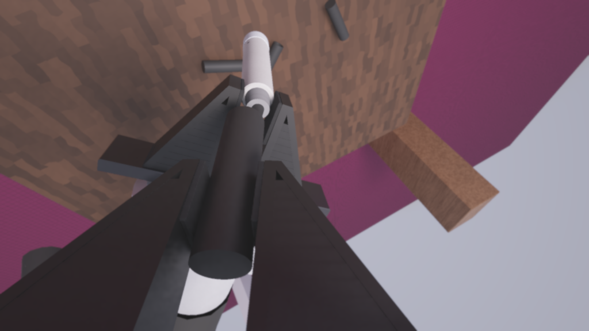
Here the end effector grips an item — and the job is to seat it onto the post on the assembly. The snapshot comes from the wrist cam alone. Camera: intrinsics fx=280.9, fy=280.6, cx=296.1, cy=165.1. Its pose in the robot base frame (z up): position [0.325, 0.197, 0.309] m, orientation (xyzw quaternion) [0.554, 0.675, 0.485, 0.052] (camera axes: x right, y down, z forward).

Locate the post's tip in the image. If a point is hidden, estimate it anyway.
(258, 117)
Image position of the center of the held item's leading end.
(245, 122)
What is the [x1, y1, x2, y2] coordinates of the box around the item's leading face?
[225, 105, 264, 137]
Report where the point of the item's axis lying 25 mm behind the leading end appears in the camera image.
(237, 168)
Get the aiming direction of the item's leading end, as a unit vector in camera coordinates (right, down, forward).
[-0.03, -0.69, 0.72]
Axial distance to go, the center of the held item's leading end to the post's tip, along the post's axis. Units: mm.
4.7 mm
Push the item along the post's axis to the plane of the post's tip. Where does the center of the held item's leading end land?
(245, 115)
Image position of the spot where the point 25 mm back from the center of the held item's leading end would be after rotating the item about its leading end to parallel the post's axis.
(243, 168)
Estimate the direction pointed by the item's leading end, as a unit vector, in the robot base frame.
[-0.03, 0.46, -0.89]
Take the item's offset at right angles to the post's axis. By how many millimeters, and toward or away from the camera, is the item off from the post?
0.7 mm toward the camera.
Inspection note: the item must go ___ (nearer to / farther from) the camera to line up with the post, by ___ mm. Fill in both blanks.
Farther from, 0.7 mm
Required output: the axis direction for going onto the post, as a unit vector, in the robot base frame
[0.00, 0.39, -0.92]
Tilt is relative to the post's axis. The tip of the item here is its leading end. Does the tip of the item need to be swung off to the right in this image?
No.
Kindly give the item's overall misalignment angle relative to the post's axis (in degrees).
5
